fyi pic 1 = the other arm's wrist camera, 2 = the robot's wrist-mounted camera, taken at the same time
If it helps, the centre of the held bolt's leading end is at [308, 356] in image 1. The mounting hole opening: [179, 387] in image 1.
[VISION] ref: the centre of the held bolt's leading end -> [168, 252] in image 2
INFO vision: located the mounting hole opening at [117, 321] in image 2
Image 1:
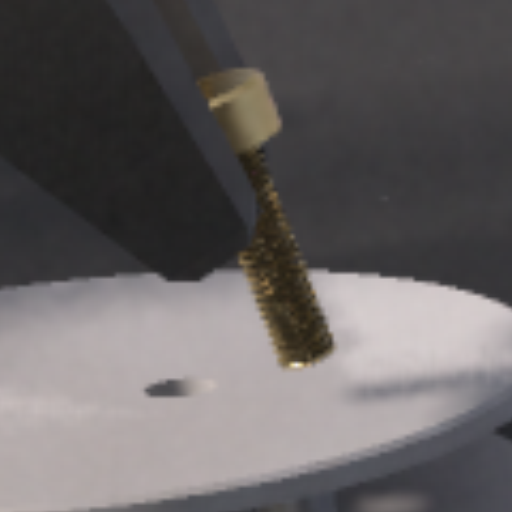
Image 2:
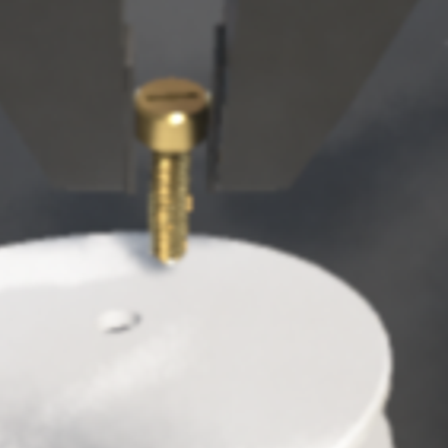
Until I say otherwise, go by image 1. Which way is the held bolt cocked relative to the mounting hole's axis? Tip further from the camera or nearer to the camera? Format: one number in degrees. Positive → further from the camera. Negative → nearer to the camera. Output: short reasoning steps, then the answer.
If it were straight, the held bolt would be seen about 76° from end-on
It's seen about 71° from end-on
Its upper end leans 76 - 71 = 5° nearer to the camera, so its tip points further from the camera
Answer: 5
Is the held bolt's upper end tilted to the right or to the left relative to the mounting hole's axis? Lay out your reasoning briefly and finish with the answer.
Tip at [308, 356]
10 mm back along its center line: [254, 218]
If it were straight, that would be at [294, 205]
The difference has a component of 41.5 px to the left
At about 15.73 px/mm, that's 41.5 / 15.73 = 2.6 mm
Its upper end leans asin(2.6 / 10) = 15° that way, so its tip points to the right
Answer: left
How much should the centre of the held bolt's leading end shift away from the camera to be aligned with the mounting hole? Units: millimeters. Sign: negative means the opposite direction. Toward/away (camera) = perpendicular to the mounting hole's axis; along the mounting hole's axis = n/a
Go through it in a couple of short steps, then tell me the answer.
Image 1: tip at [308, 356], mounting hole at [179, 387]
Image 2: tip at [168, 252], mounting hole at [117, 321]
Let g be the gap along the axis, d the offset away from image 1's camera, and s the offset to the right in image 1
s ≈ 8.6 mm
In image 1 it looks 1.2 mm out along the axis: 0.97 g + 0.25 d - 0.01 s = 1.2
In image 2 it looks 6.6 mm across the axis (right is positive): -1.0 d - 0.03 s = 6.6
Solving: g = 3.1 mm, d = -6.9 mm
Answer: 6.9
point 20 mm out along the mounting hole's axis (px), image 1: [150, 97]
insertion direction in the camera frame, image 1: [0.12, 0.98, 0.18]
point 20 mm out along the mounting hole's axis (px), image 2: [90, 133]
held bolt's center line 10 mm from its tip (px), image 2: [170, 174]
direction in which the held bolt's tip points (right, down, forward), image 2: [0.00, 0.71, 0.71]
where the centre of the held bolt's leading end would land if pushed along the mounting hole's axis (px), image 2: [171, 277]
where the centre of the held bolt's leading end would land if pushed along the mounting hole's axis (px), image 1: [312, 401]
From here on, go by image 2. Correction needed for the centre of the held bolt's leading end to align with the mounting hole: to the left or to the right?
left
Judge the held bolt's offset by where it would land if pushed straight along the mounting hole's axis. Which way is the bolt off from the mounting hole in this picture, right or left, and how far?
Right, 6.3 mm
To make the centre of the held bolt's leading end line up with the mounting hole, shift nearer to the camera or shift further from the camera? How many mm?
nearer, 9.0 mm
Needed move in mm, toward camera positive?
9.0 mm
